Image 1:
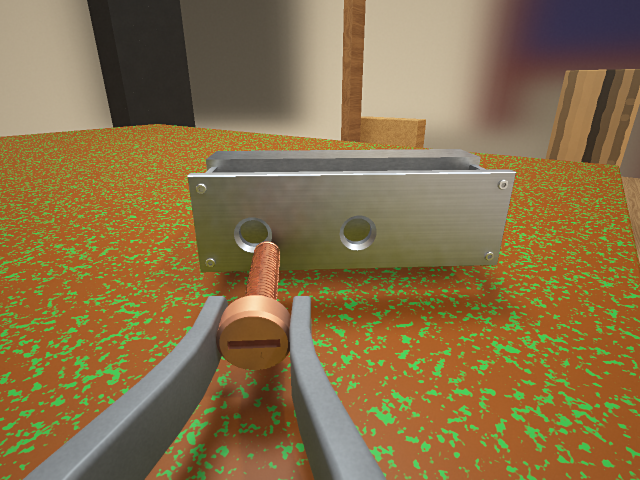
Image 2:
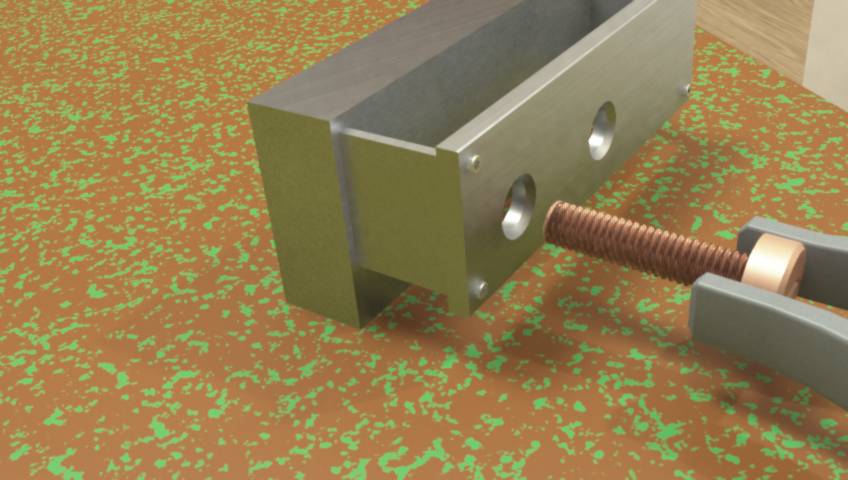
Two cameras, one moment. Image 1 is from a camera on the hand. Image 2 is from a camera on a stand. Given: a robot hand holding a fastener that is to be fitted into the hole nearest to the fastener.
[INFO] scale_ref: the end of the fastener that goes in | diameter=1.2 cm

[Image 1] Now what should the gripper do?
Tilt the fastener's rear end 2 deg toward the viewer, pivoting on its tip. Shift the fastener 8.0 mm to the left and 4.2 mm toward the viewer. Then guide it straight in.
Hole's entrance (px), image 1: (253, 235)
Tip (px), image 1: (267, 252)
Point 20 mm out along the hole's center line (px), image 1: (247, 253)
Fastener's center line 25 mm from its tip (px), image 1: (263, 281)
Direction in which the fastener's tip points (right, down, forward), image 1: [-0.07, -0.42, 0.91]
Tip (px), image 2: (552, 221)
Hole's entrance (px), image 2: (519, 206)
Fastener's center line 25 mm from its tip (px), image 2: (643, 248)
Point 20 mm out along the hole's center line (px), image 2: (591, 225)
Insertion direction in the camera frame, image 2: [-0.82, -0.25, 0.52]
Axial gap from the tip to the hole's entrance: 6.0 mm
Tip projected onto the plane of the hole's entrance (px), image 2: (532, 216)
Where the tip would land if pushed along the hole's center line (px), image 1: (268, 247)
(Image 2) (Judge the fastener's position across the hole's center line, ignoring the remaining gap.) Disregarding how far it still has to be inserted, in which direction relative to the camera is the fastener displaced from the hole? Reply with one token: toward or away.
away
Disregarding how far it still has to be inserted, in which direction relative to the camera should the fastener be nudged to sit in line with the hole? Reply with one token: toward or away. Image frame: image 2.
toward
